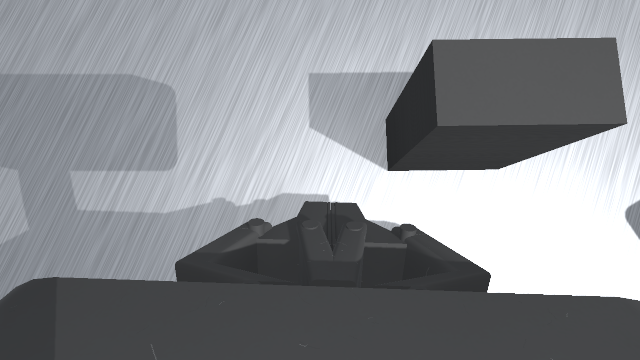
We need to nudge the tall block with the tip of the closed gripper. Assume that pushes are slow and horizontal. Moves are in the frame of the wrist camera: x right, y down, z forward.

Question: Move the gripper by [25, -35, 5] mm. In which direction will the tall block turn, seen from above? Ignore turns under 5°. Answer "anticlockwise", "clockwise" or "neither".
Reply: clockwise

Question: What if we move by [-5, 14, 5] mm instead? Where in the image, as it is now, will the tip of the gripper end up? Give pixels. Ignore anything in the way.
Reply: [316, 265]

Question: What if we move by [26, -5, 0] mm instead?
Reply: [405, 213]
